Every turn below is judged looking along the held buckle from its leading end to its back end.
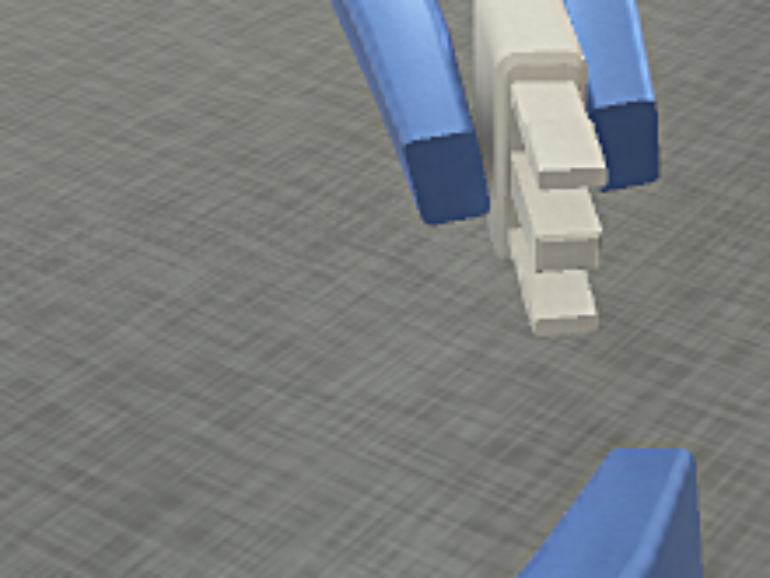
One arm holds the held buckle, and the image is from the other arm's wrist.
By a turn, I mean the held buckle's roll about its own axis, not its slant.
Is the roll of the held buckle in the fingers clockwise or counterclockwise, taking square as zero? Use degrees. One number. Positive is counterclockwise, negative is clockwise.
-10
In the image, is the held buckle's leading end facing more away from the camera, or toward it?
toward
